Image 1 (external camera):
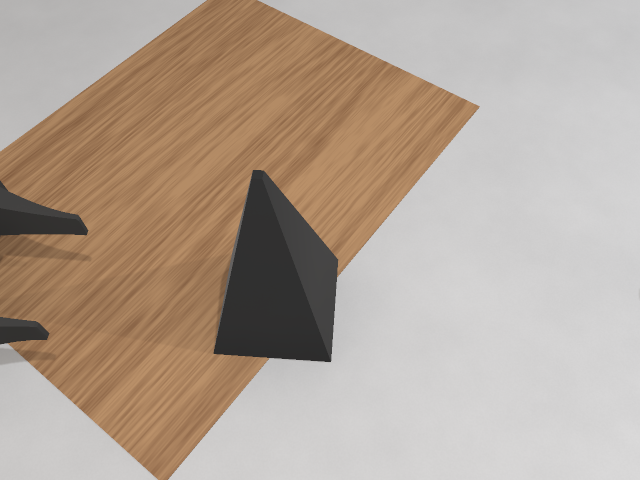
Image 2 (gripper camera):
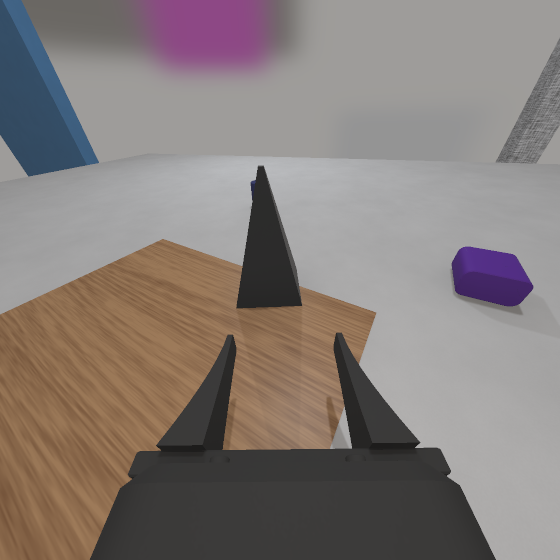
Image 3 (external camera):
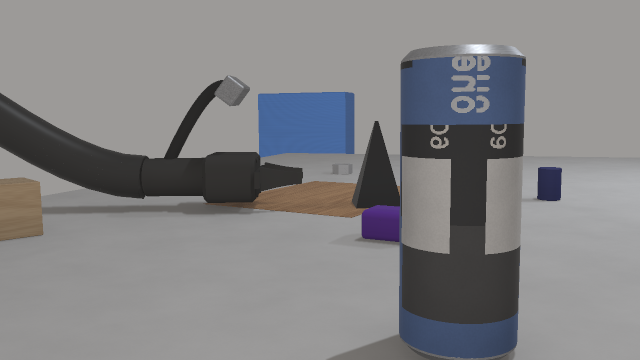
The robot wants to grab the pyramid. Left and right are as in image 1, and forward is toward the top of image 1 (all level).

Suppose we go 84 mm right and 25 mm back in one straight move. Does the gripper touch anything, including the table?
Yes.
